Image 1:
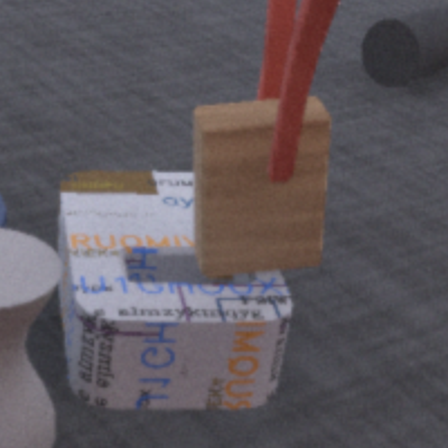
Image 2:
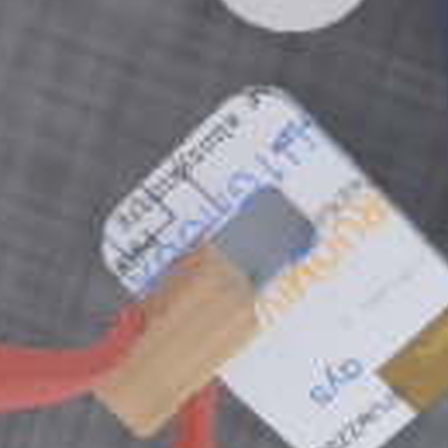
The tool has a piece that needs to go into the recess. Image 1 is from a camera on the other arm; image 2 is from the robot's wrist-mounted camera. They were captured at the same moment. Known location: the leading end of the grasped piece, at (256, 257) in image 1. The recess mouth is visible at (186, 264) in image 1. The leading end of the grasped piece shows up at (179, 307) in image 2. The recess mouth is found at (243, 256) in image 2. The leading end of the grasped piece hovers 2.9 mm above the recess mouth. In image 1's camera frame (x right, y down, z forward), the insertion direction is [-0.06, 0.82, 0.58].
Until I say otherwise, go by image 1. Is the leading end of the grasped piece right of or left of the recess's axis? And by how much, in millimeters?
Right, 15 mm
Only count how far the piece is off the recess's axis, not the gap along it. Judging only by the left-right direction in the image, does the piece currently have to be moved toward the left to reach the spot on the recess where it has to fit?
Yes
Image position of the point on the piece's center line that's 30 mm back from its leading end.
(261, 126)
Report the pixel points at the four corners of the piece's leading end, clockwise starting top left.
(193, 249), (308, 238), (322, 266), (202, 278)
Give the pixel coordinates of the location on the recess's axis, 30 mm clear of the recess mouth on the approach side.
(203, 134)
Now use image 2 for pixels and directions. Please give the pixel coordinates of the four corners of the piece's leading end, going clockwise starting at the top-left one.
(106, 330), (204, 235), (252, 283), (154, 377)
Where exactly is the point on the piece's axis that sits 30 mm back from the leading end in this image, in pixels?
(174, 352)
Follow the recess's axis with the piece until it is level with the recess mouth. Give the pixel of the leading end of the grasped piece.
(180, 302)
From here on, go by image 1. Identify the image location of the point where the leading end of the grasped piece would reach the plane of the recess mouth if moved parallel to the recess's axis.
(254, 269)
